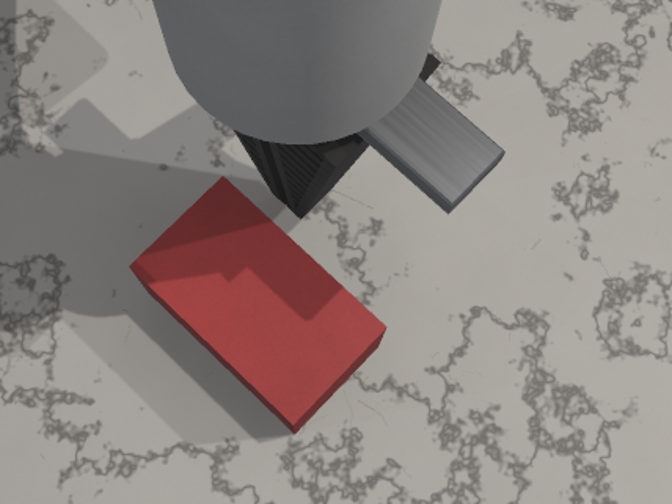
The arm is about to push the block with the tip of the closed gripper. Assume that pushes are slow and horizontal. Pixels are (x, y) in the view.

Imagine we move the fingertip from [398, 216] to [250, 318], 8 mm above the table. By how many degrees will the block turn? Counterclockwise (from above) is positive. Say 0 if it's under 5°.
0
